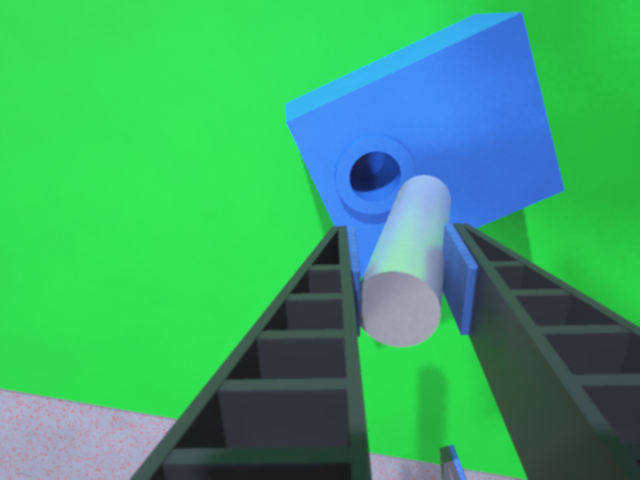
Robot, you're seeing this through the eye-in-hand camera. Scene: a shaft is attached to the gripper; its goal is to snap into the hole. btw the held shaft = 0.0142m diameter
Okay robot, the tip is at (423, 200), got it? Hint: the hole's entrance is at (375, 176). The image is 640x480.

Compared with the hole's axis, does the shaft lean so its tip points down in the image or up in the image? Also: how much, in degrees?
1° down
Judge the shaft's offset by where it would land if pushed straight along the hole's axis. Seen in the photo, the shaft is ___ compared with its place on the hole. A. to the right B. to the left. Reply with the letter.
A
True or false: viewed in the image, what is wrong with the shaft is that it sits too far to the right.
True
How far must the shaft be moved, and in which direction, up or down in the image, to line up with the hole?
4 mm down
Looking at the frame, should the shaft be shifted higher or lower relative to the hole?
Lower
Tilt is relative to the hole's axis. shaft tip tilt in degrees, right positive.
19
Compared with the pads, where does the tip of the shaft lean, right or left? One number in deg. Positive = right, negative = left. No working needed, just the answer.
+15
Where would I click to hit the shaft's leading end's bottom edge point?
(421, 225)
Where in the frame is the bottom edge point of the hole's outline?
(374, 201)
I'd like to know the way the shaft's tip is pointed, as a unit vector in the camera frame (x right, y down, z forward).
[0.27, -0.37, 0.89]
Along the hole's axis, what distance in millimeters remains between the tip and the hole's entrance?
37 mm
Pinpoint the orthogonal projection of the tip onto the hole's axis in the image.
(398, 215)
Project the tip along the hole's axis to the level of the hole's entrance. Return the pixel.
(395, 164)
